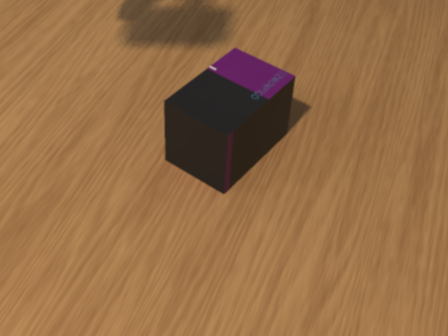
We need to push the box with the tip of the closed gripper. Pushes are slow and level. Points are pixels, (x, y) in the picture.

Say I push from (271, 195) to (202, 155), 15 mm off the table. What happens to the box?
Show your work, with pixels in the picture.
In the picture, it goes mostly left.
The center of mass is at (229, 118). Projected to the push's height, it's at (228, 128).
The push's line passes below the center of mass.
Pushing left, below the center of mass, turns it clockwise.
Answer: It slides, and turns clockwise by about 35° (seen from above).
